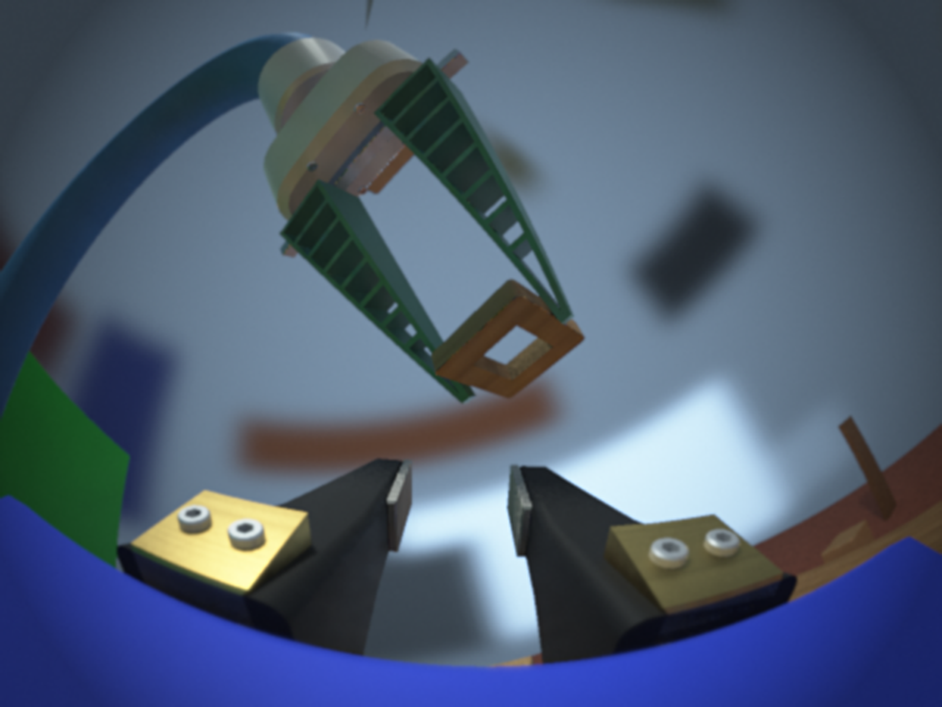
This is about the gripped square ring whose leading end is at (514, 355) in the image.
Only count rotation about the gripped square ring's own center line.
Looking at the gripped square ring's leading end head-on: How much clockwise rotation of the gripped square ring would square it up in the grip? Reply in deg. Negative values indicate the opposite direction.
5.4
